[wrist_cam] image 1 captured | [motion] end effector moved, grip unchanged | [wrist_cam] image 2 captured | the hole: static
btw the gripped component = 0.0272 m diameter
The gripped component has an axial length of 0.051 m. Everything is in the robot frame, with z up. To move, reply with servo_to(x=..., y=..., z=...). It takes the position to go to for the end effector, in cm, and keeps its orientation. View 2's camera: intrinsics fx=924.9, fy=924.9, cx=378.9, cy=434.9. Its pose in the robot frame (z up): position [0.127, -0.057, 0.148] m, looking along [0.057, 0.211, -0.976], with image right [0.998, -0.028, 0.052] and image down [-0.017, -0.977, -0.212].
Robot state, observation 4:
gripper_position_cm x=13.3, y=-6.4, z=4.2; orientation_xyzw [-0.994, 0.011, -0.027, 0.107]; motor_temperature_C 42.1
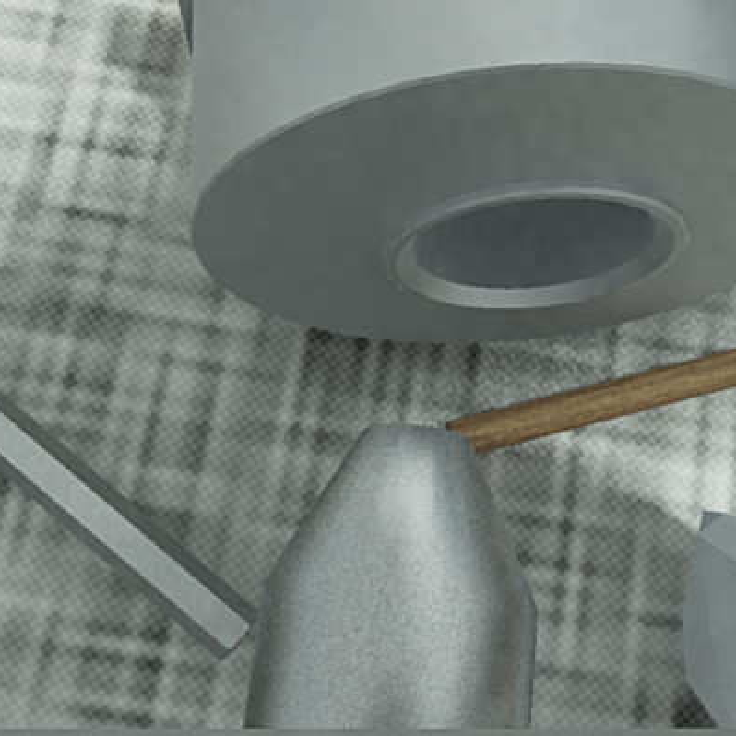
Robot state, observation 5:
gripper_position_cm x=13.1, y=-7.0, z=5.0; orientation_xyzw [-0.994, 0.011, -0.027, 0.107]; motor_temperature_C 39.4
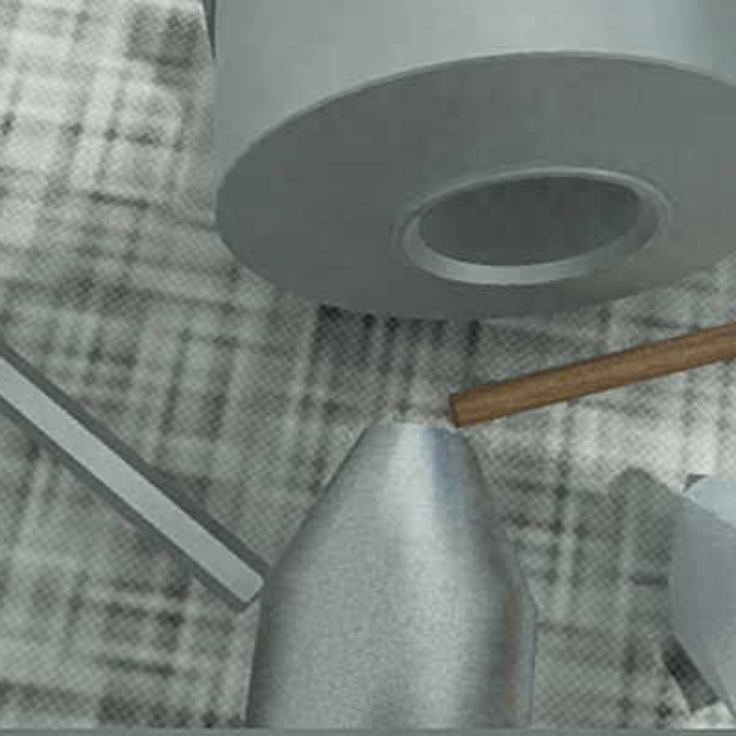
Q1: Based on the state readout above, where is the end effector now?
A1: x=13.1, y=-7.0, z=5.0

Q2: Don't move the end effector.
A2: servo_to(x=13.1, y=-7.0, z=5.0)
